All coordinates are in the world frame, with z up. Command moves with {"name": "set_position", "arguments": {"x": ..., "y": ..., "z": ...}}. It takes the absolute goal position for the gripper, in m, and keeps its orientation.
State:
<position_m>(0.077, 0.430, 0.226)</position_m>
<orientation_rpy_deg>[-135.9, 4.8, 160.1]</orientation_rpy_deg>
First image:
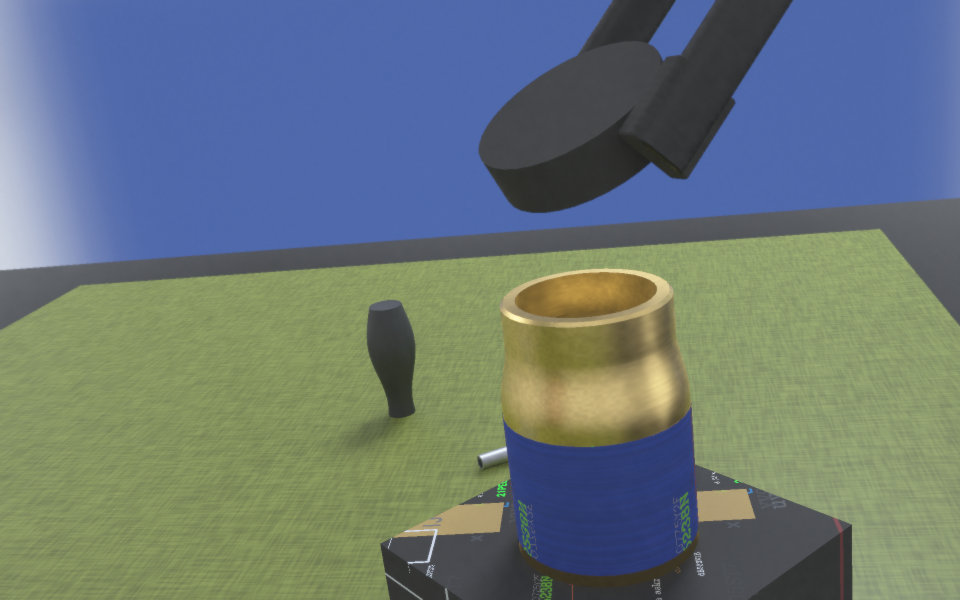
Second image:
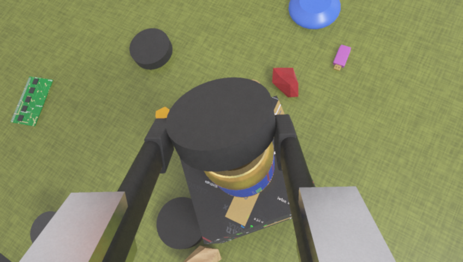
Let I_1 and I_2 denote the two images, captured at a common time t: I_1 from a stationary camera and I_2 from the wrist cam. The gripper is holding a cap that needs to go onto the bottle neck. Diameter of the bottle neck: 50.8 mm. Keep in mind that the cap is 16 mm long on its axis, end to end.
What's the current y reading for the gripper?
0.430 m

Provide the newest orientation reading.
[-135.9, 4.8, 160.1]

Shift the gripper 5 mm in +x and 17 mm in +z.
{"name": "set_position", "arguments": {"x": 0.082, "y": 0.430, "z": 0.243}}
